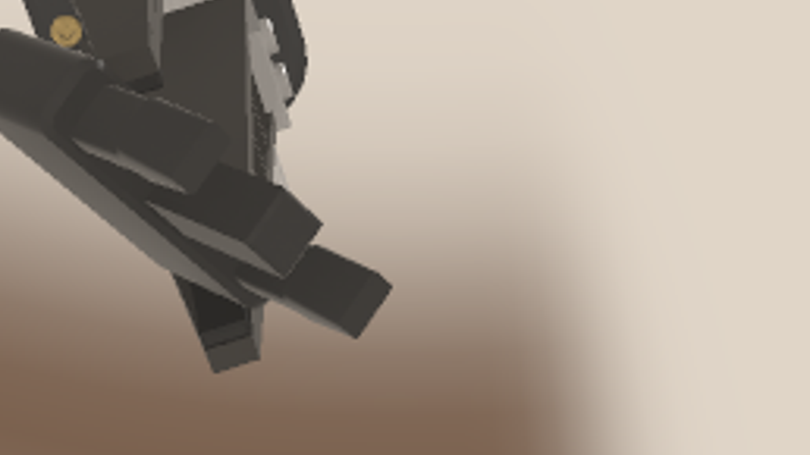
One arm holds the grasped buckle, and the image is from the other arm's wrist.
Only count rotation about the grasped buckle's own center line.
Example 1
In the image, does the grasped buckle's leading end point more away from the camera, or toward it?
toward
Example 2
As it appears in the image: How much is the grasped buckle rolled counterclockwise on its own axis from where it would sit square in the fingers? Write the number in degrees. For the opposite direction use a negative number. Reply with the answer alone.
+27
